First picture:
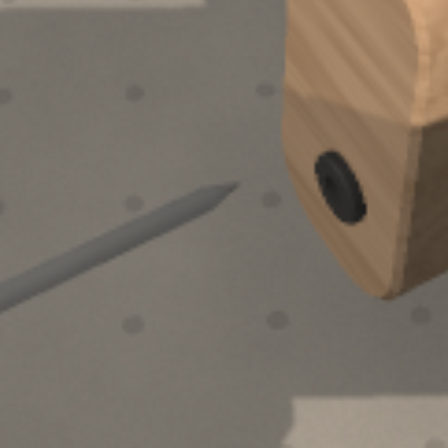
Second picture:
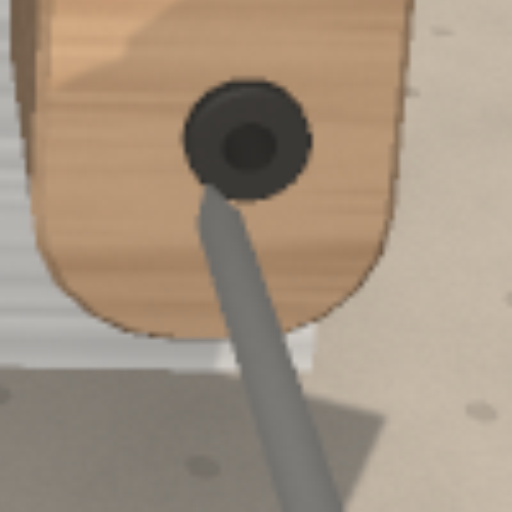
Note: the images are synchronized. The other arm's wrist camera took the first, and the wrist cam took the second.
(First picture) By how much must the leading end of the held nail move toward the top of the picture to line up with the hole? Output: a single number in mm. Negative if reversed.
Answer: -6.1
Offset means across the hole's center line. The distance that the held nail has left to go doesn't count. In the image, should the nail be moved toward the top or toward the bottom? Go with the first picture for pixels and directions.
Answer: Bottom
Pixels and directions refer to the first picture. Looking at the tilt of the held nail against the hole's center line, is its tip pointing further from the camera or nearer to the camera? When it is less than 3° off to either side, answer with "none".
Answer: none
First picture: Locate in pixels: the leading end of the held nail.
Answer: (238, 183)
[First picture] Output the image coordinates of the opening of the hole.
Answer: (333, 191)
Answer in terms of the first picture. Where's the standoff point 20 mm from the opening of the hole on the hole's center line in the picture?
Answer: (197, 258)
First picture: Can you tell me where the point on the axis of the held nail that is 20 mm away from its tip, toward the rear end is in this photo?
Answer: (96, 251)
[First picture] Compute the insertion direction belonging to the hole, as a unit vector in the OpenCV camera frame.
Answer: [0.85, -0.35, 0.40]
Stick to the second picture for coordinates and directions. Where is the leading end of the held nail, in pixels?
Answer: (208, 186)
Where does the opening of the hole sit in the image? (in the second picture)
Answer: (249, 147)
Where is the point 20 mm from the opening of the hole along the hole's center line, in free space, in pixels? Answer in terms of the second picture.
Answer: (307, 298)
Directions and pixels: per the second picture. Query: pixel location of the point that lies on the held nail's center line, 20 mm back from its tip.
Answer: (264, 360)
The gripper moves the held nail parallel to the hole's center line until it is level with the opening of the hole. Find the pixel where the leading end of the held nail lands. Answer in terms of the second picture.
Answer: (183, 111)
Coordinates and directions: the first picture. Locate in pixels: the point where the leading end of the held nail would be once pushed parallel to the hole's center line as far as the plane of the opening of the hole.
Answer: (312, 148)
